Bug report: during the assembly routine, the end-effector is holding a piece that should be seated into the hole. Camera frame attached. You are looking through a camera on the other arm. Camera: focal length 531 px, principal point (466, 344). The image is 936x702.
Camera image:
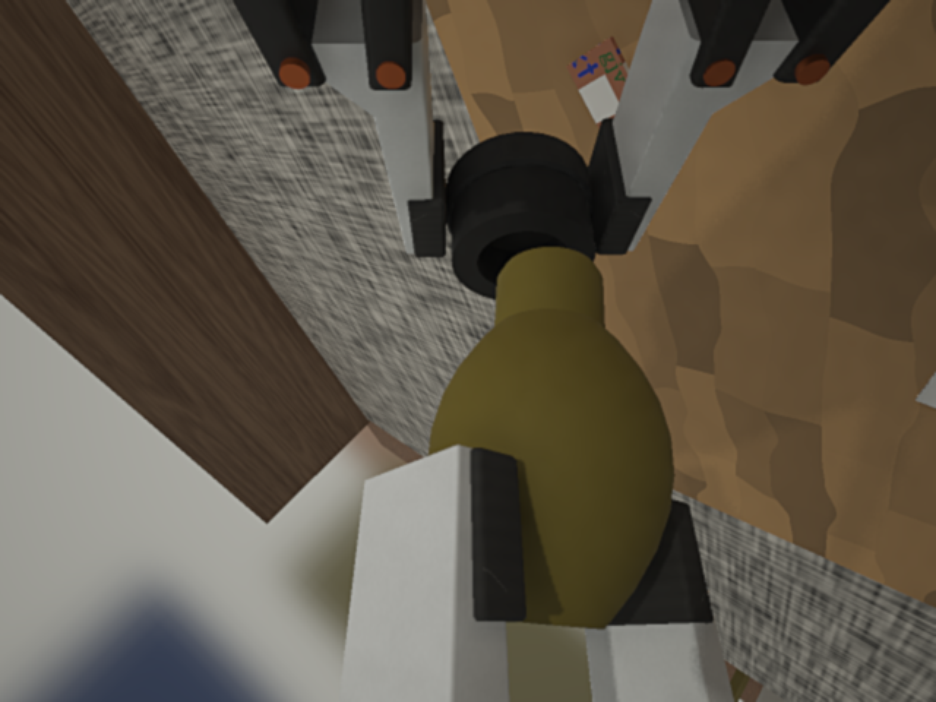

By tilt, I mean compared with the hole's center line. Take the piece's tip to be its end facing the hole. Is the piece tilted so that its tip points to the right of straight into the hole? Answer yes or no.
yes

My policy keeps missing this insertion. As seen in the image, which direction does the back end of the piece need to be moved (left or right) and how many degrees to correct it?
Right, 6 degrees

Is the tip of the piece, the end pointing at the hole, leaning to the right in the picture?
Yes

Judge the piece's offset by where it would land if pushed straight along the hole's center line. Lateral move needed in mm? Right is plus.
-5.6 mm

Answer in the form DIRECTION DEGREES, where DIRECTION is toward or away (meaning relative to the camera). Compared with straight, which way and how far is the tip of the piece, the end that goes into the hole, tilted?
toward 2

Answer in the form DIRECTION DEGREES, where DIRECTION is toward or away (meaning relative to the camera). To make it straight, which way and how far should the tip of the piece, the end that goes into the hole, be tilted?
away 2

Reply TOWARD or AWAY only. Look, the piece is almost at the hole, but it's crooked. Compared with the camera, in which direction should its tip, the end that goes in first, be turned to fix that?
AWAY

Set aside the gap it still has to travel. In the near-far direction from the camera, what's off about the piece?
It's too near the camera.
